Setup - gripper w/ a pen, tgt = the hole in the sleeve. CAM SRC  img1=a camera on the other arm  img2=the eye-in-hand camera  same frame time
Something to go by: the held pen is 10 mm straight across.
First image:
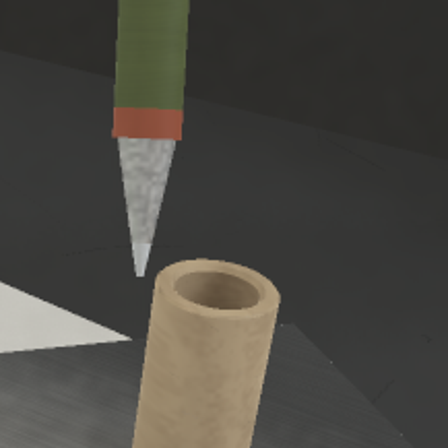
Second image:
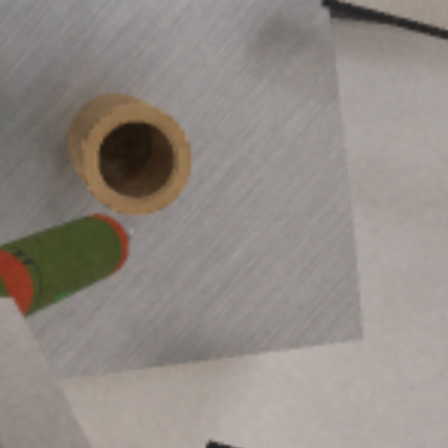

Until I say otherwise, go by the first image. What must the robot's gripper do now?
Swing the pen's back end 5 degrees right and 20 degrees towards the camera, pivoting on its leading end. Shift the pen 11.8 mm right and 3.0 mm away from the camera. Then push it straight in.
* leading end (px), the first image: x=139, y=276
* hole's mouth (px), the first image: x=217, y=286
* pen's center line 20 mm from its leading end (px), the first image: x=146, y=140
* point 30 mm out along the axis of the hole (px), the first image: x=250, y=94
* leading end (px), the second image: x=130, y=232
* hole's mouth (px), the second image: x=136, y=160
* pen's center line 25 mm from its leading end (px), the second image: x=89, y=249
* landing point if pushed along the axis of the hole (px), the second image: x=129, y=231
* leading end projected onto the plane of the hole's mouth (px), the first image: x=138, y=284
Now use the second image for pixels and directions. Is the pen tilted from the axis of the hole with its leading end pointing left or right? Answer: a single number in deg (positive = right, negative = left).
20
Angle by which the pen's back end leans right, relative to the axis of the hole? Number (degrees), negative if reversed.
-20
